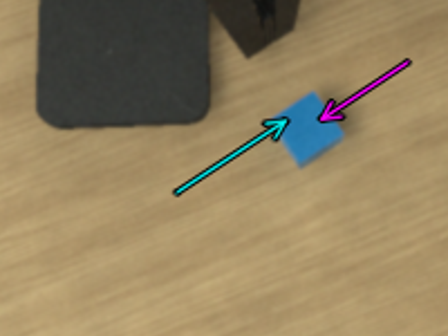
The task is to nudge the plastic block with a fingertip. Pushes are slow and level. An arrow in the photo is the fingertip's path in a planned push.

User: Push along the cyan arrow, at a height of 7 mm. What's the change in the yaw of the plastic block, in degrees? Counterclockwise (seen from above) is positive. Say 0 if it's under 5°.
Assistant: -41
